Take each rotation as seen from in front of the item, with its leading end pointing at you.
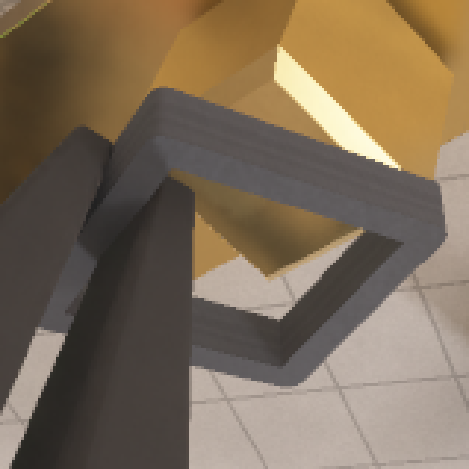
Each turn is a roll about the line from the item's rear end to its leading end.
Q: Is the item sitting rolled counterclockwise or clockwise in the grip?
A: clockwise
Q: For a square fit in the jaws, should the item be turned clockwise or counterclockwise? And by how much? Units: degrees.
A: 3° counterclockwise
